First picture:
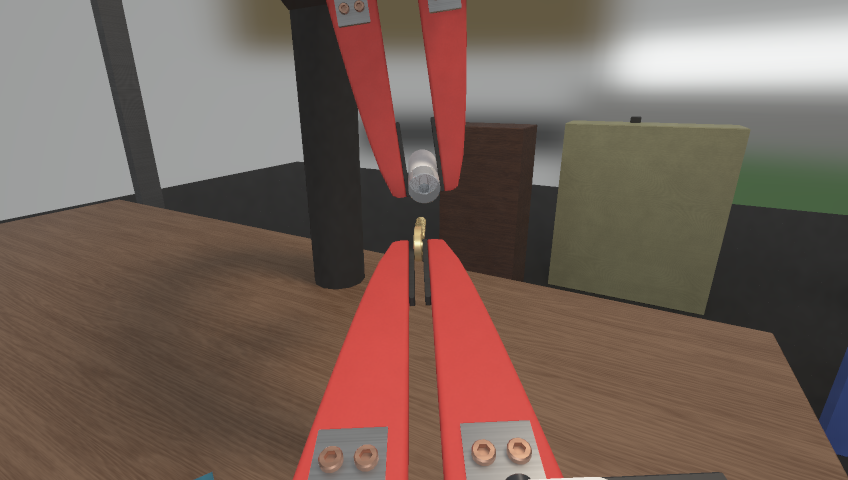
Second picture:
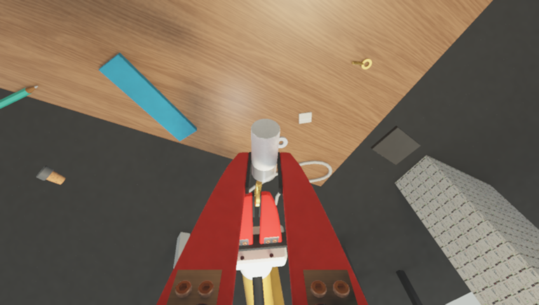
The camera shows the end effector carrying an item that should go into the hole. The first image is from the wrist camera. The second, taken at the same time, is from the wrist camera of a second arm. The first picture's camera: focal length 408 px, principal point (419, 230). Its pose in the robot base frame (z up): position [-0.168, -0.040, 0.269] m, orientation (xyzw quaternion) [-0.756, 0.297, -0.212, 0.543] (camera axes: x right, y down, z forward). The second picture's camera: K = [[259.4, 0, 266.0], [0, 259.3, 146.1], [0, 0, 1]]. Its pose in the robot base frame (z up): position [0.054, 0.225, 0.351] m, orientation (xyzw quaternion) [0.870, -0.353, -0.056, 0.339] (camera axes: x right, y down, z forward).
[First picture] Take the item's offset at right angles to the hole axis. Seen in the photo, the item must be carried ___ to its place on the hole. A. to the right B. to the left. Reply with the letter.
A
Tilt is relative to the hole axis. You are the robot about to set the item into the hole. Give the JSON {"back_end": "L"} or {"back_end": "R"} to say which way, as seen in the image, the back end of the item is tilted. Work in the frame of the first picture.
{"back_end": "L"}
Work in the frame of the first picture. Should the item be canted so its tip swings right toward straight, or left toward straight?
Left
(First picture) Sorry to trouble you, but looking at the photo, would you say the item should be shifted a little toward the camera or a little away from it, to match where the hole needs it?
toward
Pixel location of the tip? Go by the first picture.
(421, 221)
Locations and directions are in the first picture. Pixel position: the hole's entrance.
(424, 188)
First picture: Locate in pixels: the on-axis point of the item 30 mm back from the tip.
(417, 252)
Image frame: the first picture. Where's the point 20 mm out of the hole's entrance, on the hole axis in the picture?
(425, 204)
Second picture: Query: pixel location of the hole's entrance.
(263, 172)
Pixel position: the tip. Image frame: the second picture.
(259, 182)
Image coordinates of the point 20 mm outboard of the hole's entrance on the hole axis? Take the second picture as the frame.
(263, 187)
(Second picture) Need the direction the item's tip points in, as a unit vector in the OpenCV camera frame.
[0.11, -0.67, -0.74]
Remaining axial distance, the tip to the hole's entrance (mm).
24 mm
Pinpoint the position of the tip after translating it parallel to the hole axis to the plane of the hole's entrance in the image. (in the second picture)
(259, 164)
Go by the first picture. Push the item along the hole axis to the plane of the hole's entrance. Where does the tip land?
(420, 201)
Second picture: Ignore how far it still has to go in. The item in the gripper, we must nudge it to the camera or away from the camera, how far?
To the camera, 7 mm.
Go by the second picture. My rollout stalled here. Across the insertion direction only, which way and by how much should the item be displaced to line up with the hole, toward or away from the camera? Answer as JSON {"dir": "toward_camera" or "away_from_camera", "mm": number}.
{"dir": "toward_camera", "mm": 7}
